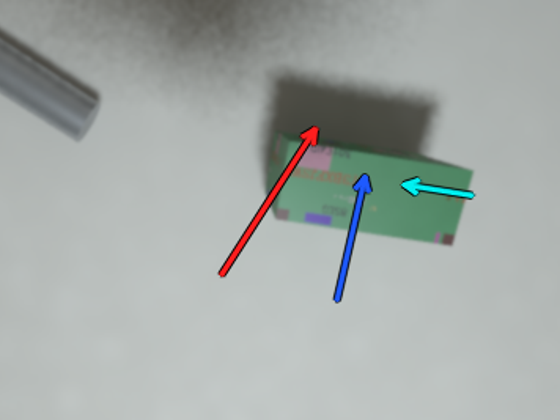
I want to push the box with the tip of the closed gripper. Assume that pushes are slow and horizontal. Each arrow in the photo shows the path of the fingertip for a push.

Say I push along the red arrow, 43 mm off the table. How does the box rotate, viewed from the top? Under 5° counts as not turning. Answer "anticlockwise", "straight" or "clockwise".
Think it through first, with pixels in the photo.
The push goes from (221, 274) to (315, 129).
In the photo, it goes mostly up.
The center of mass is at (355, 182). Projected to the push's height, it's at (359, 185).
The push's line passes left of the center of mass.
Pushing up, left of the center of mass, turns it clockwise.
Answer: clockwise
